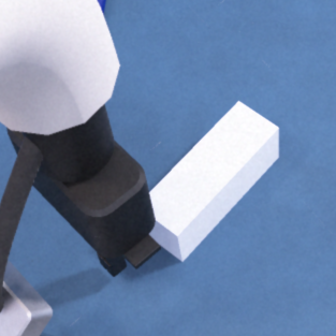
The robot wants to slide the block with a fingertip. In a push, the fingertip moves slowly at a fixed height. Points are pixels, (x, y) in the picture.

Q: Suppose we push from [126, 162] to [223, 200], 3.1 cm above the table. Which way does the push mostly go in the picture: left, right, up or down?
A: right

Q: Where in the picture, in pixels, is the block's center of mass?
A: [211, 180]

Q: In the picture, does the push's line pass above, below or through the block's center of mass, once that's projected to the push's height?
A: Below it

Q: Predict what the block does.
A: It slides, and turns counterclockwise by about 40° (seen from above).
